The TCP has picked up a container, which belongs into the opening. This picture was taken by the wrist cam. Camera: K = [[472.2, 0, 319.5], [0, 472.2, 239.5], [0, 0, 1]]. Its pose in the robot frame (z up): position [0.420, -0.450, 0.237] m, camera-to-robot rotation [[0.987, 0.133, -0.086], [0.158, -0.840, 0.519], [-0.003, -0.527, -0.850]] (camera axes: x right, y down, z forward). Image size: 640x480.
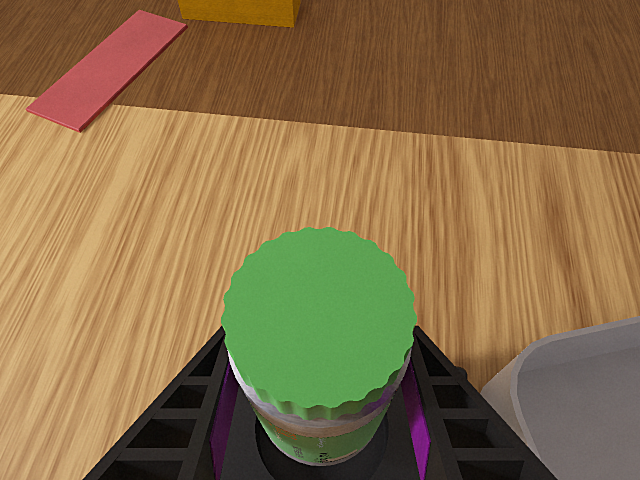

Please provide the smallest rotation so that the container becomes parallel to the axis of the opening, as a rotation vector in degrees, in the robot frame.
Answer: [0, 0, 0]

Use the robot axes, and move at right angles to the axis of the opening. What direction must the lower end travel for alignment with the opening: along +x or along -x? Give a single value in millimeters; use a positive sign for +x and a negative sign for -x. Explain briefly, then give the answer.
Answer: Move right ≈ 0.3 mm, along [0.99, 0.16, 0.00]
Move down in the image ≈ 4.1 mm, along [0.16, -0.99, 0.00]
x: 0.3 × 0.99 + 4.1 × 0.16 = 1.0 mm
Answer: +1.0

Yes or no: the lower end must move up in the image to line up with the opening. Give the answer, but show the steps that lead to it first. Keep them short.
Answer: Lower end at (320, 399), opening at (321, 424)
Gap along the axis ≈ 26.1 mm
Pushed straight in, it lands at (321, 414)
Its miss has a component of 10.1 px up in the image
Scale that way ≈ 2.48 px/mm
Offset = 10.1 / 2.48 = 4.1 mm
Answer: no

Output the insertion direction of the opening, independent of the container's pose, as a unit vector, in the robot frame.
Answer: [0.00, 0.00, -1.00]

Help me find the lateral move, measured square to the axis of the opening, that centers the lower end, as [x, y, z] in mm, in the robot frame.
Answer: [0.9, -4.0, 0.0]
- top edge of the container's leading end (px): (320, 345)
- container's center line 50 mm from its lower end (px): (320, 357)
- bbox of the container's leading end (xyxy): [265, 345, 376, 460]
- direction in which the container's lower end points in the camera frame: [0.01, 0.53, 0.85]
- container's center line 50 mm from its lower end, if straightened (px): (320, 358)
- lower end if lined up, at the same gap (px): (321, 410)
